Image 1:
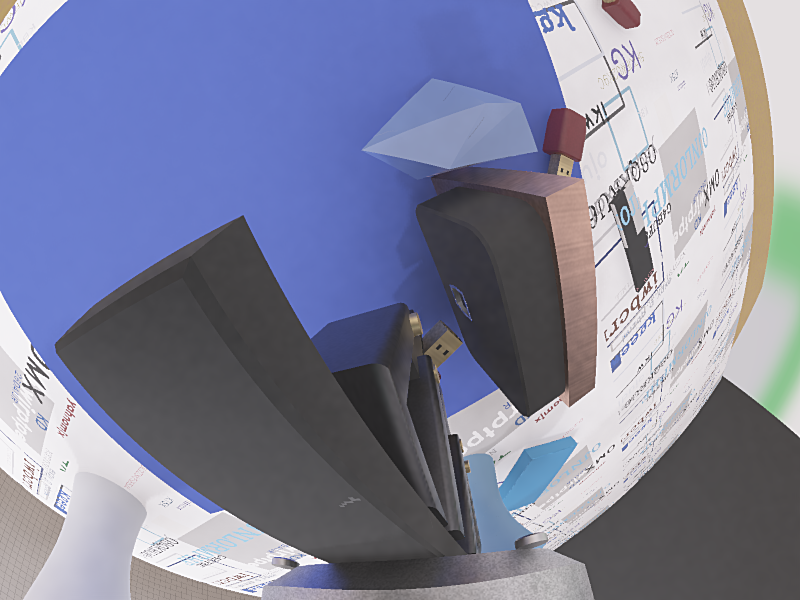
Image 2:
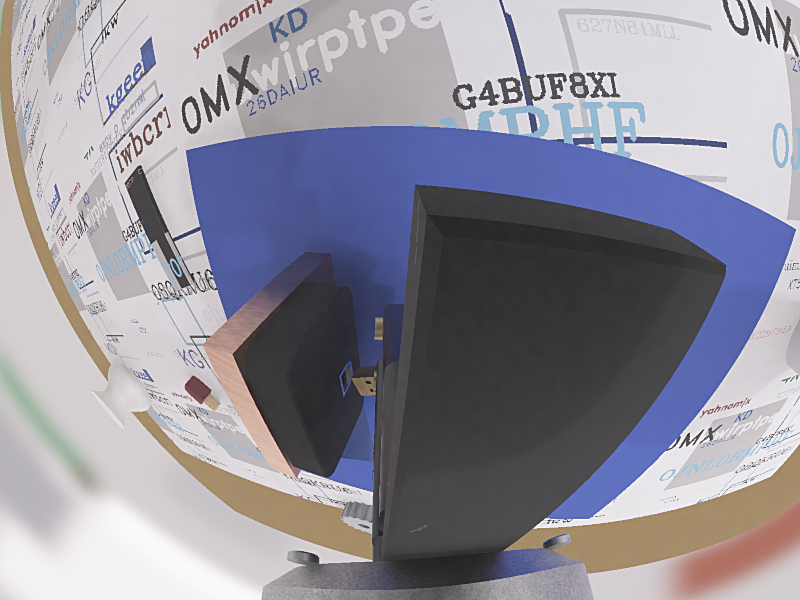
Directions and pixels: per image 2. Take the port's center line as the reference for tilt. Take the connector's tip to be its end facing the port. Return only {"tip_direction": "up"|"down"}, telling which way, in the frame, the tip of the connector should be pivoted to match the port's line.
{"tip_direction": "up"}
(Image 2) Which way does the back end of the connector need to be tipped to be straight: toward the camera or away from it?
The back end needs to be tipped away from the camera.
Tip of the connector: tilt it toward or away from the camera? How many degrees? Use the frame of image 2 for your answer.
Toward, 16.1°
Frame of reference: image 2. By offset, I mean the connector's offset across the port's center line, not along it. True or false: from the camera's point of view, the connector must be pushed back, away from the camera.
True
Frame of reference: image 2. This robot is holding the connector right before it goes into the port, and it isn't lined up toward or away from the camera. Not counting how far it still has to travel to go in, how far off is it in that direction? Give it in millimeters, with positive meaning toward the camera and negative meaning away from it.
+6.4 mm
